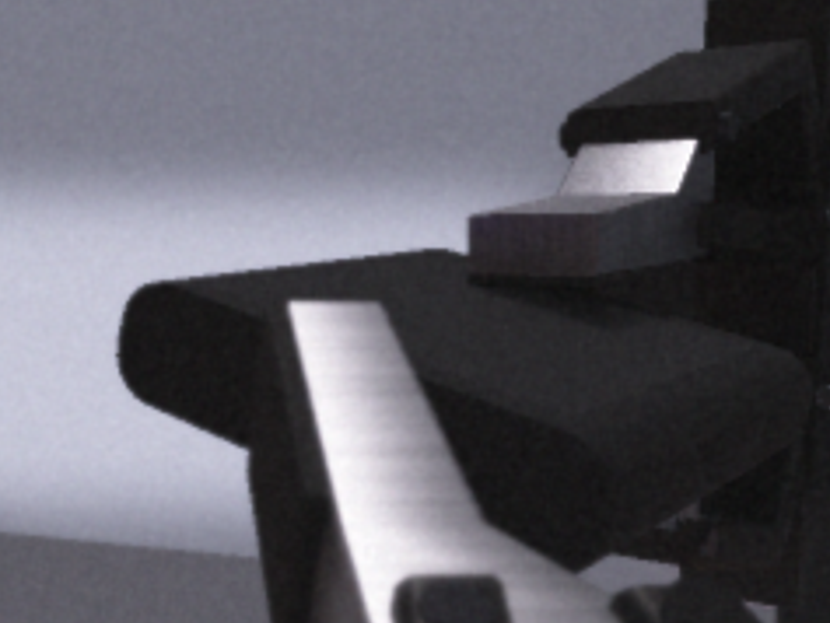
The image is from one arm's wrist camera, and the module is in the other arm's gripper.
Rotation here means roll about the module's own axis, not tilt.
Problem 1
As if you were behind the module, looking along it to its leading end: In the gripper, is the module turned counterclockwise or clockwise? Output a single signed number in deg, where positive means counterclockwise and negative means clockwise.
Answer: 15
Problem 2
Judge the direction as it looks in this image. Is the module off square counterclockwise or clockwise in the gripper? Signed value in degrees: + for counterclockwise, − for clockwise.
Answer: -15
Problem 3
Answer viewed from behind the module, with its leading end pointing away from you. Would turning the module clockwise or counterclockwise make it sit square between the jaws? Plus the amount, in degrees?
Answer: clockwise, 15°
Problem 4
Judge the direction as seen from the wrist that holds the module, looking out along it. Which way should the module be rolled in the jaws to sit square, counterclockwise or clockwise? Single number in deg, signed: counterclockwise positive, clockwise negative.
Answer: -15
